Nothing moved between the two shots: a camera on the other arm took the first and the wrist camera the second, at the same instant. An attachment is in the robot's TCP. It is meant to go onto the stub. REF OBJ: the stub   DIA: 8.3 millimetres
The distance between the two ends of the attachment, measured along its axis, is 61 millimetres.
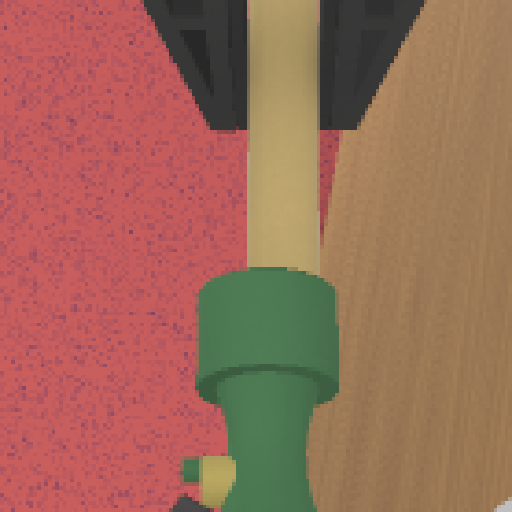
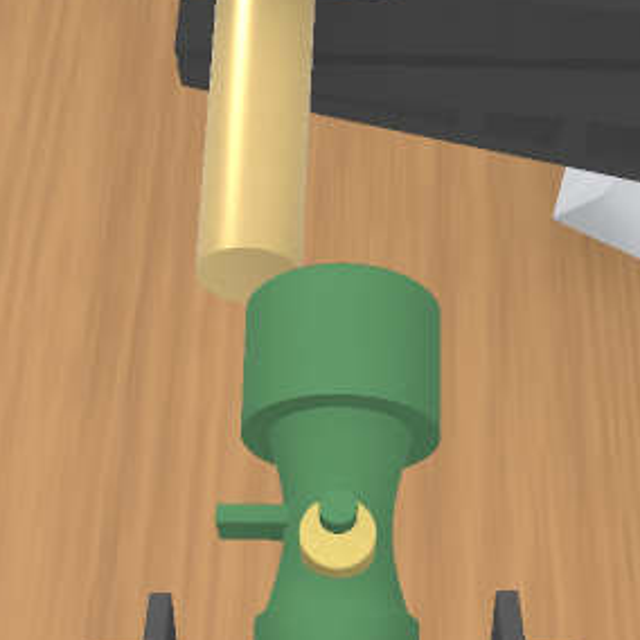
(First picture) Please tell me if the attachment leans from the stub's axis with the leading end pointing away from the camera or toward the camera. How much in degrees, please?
Away, 0.9°
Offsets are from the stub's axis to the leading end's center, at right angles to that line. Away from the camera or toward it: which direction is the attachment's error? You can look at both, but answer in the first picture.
Toward the camera.
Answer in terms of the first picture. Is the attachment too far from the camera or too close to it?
Too close to the camera, by 8 mm.
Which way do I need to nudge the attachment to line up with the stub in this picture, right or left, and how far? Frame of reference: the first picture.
Right, 2 mm
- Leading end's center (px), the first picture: x=267, y=296
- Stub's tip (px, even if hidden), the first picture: x=283, y=289
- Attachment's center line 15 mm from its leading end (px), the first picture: x=267, y=431
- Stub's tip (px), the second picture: x=248, y=276
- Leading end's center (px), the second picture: x=343, y=312
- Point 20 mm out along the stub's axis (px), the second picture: x=233, y=512
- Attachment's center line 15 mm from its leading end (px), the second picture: x=339, y=494
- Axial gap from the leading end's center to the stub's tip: 4 mm
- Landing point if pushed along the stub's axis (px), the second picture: x=344, y=265
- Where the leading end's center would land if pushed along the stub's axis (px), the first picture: x=267, y=260
